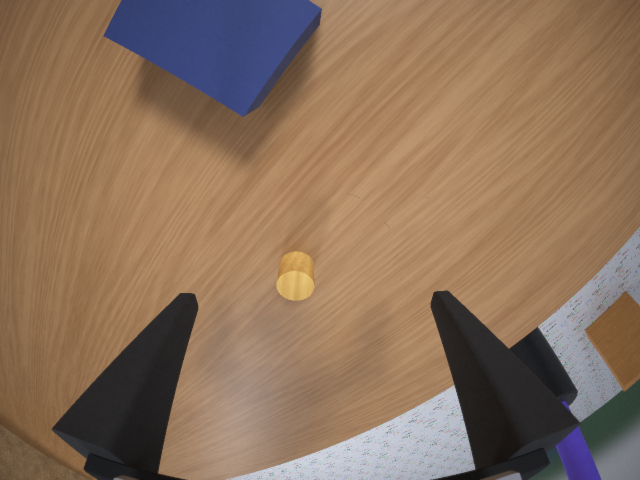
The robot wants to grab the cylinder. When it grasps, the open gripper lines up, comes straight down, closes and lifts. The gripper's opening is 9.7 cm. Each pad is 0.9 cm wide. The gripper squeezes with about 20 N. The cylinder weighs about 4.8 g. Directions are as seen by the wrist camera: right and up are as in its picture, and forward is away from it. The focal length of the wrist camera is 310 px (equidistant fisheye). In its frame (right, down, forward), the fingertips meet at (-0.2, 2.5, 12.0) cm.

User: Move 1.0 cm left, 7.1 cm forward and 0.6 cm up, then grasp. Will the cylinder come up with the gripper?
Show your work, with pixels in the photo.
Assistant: Open fingertips: (224, 269) and (377, 268)
Their height above the table: 0.6 cm
Way in: clear.
The fingers overlap it by 1.4 cm from their tips.
Width at the pads: 2.1 cm
Once gripped, the pads press on it head-on.
Weight: about 4.8 g
Center of mass: (296, 275), 0.2 cm horizontally from the middle of where it's gripped
The pads can hold that.
Answer: Yes.

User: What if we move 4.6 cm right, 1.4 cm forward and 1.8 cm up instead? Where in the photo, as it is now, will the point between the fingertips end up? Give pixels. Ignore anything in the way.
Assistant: (418, 254)

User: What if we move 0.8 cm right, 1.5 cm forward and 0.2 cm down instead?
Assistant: (333, 299)
